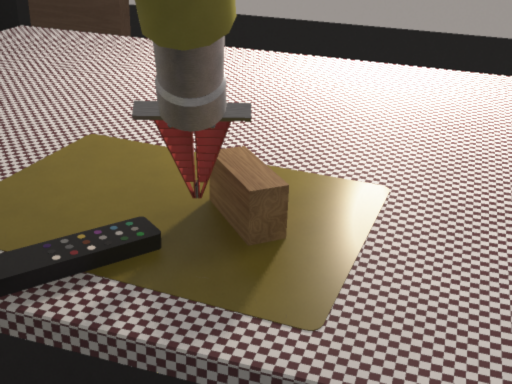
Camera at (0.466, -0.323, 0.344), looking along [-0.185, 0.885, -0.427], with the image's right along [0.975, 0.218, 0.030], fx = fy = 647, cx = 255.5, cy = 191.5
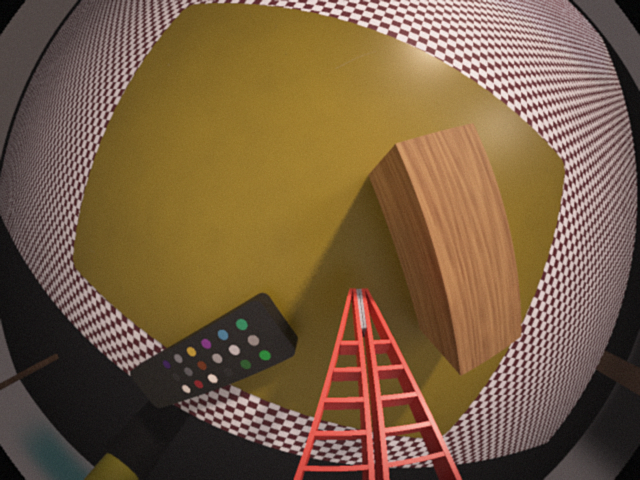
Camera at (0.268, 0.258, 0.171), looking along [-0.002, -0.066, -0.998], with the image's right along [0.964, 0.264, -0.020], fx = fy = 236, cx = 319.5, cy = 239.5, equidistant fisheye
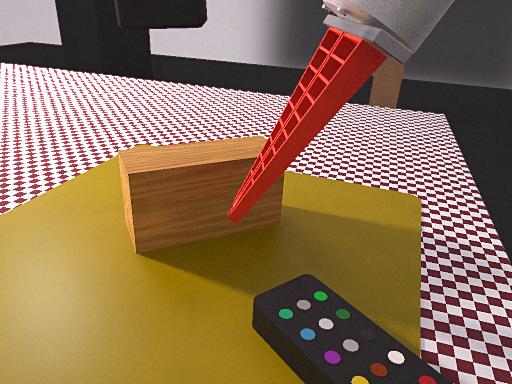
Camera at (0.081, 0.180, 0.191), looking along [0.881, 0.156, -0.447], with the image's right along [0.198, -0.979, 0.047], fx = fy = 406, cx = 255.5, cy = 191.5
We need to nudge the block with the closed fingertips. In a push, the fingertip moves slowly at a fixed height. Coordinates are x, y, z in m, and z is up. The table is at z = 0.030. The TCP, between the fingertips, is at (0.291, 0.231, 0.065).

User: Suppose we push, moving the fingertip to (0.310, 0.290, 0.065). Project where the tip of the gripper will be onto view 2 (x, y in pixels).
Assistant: (426, 186)

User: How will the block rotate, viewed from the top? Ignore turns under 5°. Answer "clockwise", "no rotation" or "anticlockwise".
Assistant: clockwise

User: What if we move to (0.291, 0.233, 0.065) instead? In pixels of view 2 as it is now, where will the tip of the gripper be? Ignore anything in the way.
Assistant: (358, 290)

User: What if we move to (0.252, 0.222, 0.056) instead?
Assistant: (276, 285)
